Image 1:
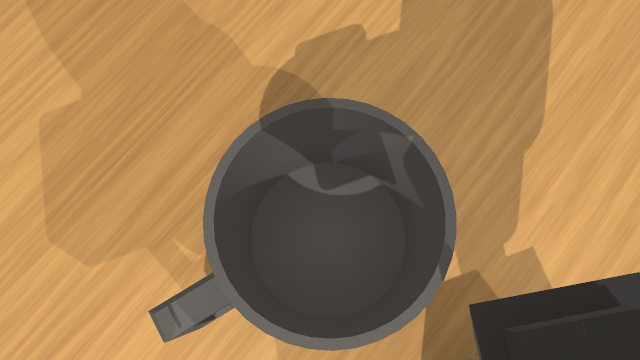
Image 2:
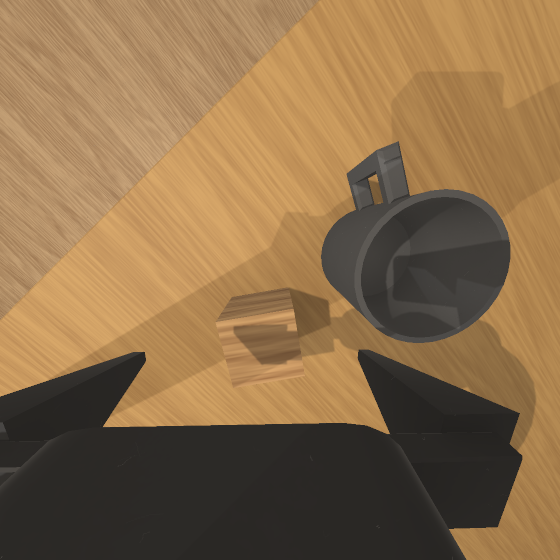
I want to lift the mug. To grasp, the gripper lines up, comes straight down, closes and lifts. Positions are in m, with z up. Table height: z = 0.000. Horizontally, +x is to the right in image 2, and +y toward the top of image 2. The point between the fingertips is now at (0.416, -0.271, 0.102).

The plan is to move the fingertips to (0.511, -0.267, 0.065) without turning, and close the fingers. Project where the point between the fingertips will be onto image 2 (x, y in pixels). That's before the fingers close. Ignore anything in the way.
(409, 312)

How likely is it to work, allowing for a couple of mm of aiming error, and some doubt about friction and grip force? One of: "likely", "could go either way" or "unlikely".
could go either way
